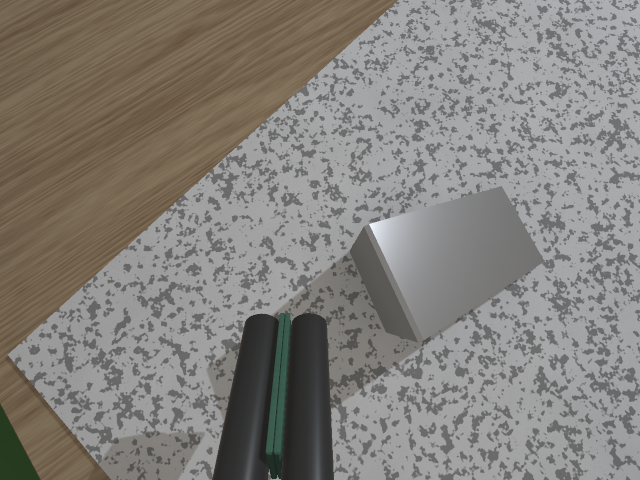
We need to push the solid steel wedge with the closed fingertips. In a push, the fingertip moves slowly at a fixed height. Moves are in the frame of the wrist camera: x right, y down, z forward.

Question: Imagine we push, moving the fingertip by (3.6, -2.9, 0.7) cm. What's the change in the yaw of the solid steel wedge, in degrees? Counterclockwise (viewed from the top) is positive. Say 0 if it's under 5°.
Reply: -12

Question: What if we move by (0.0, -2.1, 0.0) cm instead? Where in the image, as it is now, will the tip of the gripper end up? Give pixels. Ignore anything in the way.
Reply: (286, 265)
